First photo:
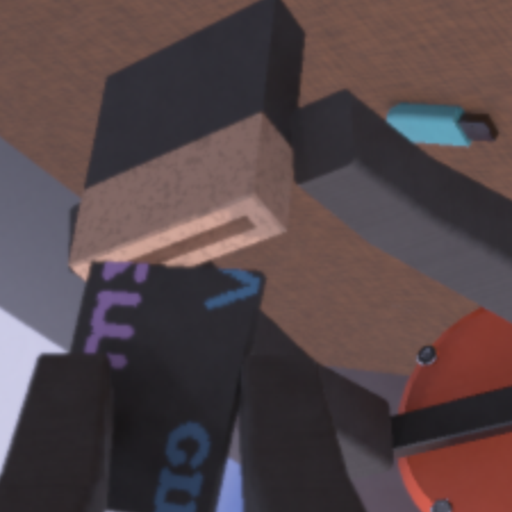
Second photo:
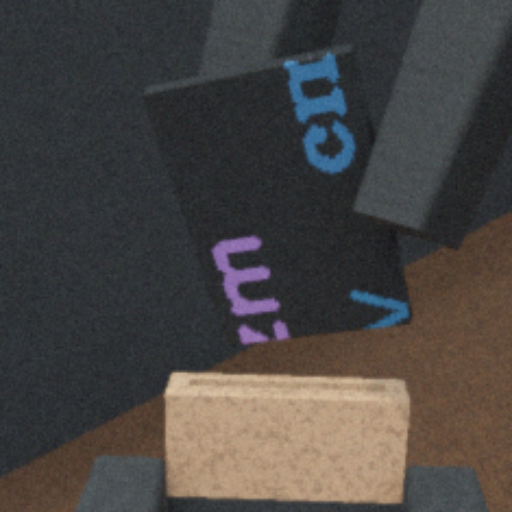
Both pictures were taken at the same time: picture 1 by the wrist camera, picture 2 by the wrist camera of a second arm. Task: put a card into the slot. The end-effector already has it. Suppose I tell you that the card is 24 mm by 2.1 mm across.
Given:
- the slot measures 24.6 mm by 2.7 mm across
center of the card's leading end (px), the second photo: [317, 331]
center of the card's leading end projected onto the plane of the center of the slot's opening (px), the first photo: [182, 230]
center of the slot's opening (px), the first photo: [173, 251]
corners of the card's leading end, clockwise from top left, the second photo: [231, 337], [413, 315], [410, 324], [226, 346]
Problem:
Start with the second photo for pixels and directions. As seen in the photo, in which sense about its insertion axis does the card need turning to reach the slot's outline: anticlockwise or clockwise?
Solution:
anticlockwise
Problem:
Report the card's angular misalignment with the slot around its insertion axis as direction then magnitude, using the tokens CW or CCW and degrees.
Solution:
CW 15
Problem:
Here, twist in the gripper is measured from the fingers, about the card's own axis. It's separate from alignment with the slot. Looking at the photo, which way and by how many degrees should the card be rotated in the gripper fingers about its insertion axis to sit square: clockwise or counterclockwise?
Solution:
clockwise, 25°
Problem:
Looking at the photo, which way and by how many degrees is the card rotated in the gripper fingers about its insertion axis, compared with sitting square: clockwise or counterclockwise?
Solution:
counterclockwise, 25°
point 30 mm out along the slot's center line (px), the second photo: [296, 125]
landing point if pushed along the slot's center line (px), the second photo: [315, 379]
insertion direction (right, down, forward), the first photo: [0.12, -0.88, 0.46]
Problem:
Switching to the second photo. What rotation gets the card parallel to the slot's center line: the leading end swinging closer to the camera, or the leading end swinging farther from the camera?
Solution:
closer
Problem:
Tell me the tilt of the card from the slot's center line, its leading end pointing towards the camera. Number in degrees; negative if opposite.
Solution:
-13
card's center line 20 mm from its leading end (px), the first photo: [142, 420]
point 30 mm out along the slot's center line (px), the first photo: [143, 446]
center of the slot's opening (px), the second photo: [287, 385]
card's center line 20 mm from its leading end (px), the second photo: [274, 177]
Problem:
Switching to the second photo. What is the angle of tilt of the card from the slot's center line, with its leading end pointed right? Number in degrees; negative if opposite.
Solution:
16
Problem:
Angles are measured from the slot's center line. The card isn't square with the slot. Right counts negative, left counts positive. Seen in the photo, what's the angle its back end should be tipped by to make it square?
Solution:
-16°
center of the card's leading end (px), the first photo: [176, 267]
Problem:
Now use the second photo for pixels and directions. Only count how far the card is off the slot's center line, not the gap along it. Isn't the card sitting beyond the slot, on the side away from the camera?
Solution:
Yes
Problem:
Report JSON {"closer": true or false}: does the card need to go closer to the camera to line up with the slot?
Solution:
{"closer": true}
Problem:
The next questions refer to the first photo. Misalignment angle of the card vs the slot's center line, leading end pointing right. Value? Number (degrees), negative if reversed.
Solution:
4
